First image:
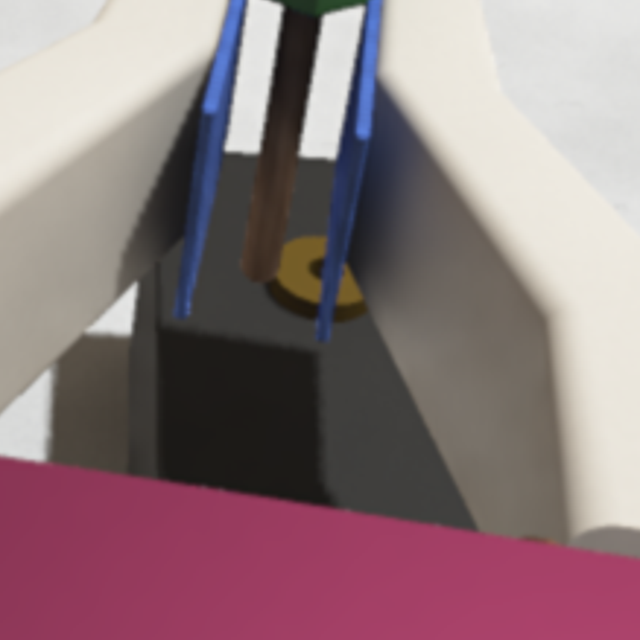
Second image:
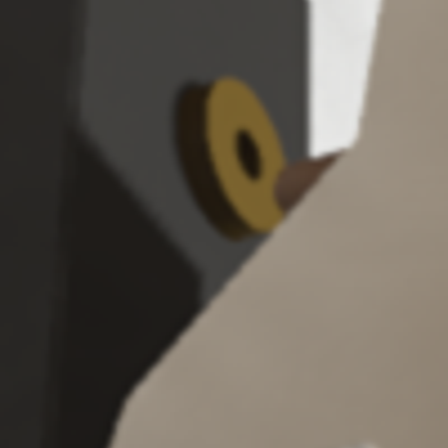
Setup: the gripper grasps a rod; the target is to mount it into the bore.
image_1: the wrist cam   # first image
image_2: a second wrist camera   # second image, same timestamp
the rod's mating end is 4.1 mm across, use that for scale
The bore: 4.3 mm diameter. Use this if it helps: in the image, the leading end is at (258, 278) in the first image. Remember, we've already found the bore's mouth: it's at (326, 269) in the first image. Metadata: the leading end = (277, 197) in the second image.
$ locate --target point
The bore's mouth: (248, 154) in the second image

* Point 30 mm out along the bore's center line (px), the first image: (368, 49)
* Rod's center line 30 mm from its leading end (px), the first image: (297, 41)
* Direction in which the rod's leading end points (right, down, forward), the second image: [-0.91, 0.28, 0.30]
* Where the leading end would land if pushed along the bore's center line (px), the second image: (176, 229)
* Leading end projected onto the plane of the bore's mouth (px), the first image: (248, 337)

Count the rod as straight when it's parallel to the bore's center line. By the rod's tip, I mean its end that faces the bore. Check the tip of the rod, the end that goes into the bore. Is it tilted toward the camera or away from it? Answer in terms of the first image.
Away from it

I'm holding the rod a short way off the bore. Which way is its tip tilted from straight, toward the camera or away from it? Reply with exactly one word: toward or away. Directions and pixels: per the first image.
away

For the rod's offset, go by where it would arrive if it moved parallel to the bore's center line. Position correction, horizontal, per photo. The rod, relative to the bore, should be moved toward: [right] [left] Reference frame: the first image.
Right

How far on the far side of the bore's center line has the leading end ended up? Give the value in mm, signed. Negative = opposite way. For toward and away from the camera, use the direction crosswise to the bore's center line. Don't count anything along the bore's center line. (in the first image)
-14.1

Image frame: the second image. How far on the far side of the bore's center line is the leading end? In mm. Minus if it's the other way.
-15.4

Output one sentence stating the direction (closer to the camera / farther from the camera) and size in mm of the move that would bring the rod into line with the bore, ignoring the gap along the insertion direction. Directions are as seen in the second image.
Move it 15.4 mm farther from the camera.
